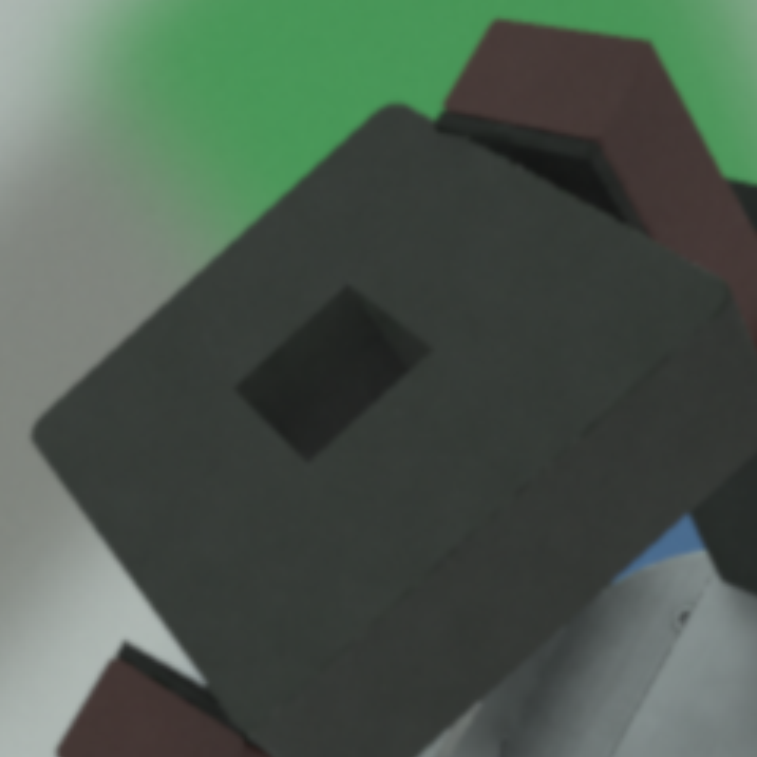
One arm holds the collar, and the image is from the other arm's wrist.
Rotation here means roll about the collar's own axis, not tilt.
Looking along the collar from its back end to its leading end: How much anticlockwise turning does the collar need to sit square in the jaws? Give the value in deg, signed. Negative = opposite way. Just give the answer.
-16

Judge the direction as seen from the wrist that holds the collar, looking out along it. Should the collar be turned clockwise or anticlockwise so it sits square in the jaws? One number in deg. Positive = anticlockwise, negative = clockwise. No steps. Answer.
-16

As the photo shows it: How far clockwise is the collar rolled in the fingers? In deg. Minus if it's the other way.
16

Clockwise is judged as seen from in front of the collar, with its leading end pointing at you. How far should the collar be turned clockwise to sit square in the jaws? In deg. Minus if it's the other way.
-16
